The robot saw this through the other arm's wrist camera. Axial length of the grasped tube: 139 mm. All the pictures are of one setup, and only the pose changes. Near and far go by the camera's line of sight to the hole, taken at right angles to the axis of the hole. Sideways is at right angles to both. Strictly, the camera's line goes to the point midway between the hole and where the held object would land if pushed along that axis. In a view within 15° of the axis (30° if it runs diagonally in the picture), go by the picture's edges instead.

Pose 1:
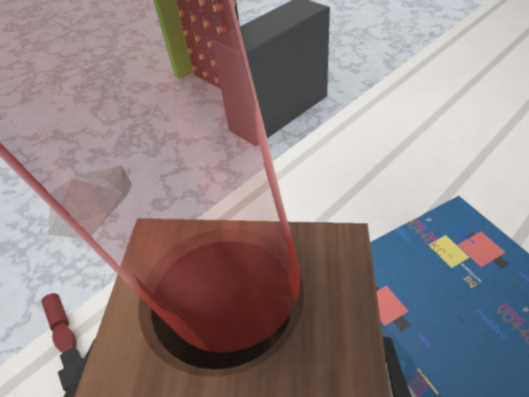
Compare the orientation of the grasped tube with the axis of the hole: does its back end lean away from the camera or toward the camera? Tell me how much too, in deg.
toward, 1.2°

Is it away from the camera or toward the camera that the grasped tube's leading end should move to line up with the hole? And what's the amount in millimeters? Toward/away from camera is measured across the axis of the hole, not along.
away, 1 mm

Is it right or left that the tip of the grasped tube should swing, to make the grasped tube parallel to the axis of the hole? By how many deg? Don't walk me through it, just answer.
left, 8.9°
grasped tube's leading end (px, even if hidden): (232, 284)
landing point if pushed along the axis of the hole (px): (234, 294)
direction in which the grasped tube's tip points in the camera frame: [0.15, 0.59, 0.79]

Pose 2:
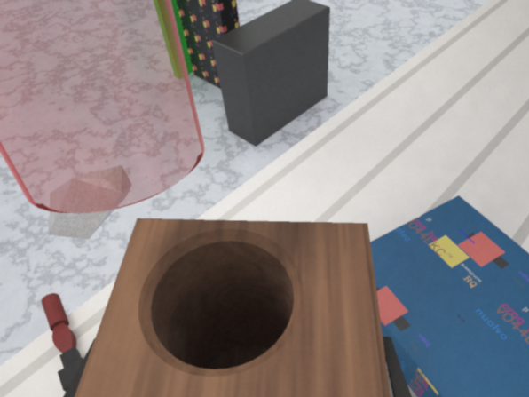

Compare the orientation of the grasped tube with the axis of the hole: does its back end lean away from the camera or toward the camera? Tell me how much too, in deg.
away, 14.0°

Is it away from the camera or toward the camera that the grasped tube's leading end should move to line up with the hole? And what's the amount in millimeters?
toward, 10 mm
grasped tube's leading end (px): (120, 167)
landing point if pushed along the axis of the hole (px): (164, 270)
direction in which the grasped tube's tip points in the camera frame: [0.09, 0.80, 0.59]

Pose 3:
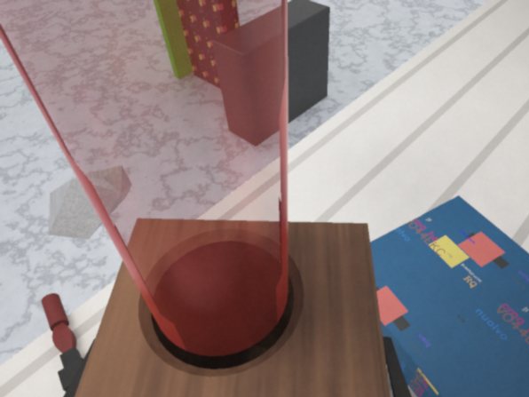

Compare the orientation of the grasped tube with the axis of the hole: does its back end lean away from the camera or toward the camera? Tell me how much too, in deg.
0.0°

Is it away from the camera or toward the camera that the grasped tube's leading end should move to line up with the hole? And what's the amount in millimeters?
0 mm

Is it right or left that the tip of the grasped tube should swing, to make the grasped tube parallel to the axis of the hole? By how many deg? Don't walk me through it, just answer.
0.0°
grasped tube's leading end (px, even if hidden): (221, 292)
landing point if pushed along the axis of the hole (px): (222, 293)
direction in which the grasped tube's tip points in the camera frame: [0.01, 0.65, 0.76]

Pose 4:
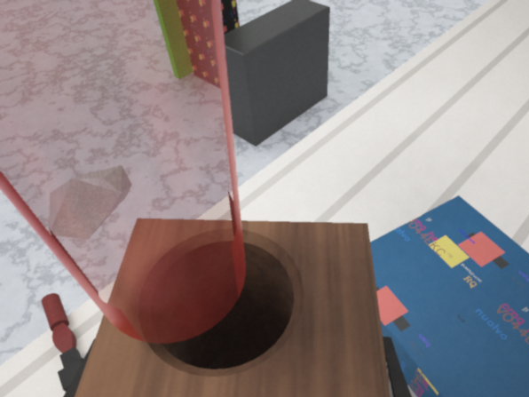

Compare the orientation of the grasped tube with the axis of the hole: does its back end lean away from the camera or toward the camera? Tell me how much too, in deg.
toward, 4.6°

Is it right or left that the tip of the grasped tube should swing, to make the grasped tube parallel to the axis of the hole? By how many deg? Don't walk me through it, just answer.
right, 0.4°
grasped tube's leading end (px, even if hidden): (174, 274)
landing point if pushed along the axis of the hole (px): (182, 295)
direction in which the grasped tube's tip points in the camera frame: [-0.03, 0.59, 0.80]

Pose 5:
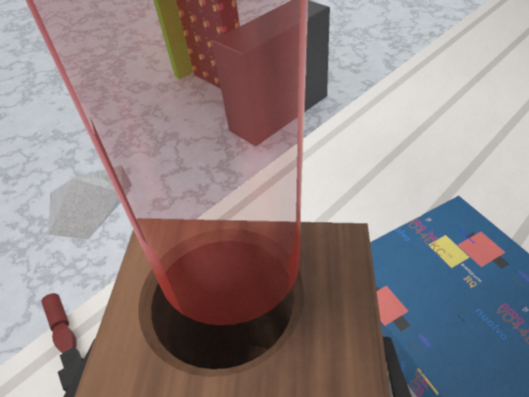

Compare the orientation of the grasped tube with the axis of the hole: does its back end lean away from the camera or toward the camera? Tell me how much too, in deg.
0.0°

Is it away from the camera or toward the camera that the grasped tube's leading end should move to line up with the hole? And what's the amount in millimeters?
toward, 2 mm

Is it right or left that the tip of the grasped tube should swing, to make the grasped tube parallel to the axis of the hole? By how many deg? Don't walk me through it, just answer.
left, 0.2°
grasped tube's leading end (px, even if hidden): (230, 262)
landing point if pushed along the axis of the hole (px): (233, 281)
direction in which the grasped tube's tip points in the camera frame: [0.01, 0.65, 0.76]

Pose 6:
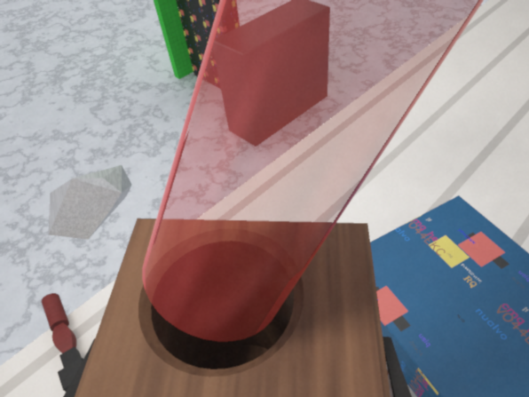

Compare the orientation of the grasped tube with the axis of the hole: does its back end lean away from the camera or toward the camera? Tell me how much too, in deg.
away, 2.0°

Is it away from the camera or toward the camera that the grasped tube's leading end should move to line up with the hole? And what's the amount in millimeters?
0 mm

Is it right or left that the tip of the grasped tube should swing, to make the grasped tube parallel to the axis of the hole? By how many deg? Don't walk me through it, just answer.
right, 25.3°
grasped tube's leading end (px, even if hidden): (213, 281)
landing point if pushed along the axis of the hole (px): (217, 294)
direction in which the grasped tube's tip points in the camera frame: [-0.39, 0.71, 0.58]

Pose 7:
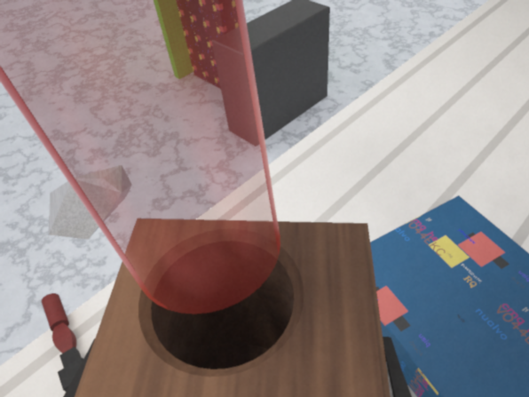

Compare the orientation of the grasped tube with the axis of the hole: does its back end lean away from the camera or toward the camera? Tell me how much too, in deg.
away, 2.2°

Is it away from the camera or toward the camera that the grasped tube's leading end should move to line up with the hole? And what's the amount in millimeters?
toward, 3 mm

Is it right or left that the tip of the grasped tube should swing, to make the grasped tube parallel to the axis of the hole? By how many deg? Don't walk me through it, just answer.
left, 4.2°
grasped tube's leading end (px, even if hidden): (209, 250)
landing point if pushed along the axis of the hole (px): (217, 282)
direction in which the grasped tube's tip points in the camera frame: [0.09, 0.66, 0.75]

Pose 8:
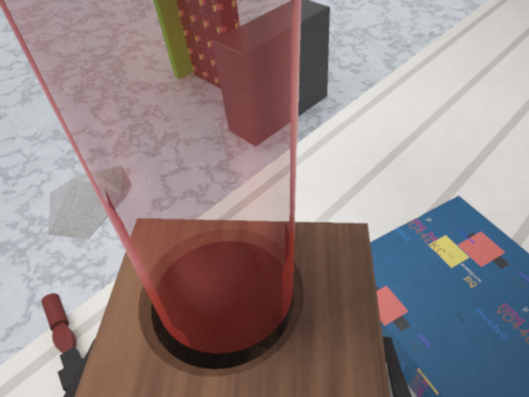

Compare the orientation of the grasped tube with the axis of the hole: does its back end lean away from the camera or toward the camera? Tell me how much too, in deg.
0.0°

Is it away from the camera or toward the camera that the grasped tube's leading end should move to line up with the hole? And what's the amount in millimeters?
0 mm

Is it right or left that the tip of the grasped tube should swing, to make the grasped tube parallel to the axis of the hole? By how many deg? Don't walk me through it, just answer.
right, 0.3°
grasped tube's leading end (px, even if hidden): (226, 289)
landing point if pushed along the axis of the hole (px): (226, 293)
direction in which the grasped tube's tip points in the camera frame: [0.00, 0.65, 0.76]
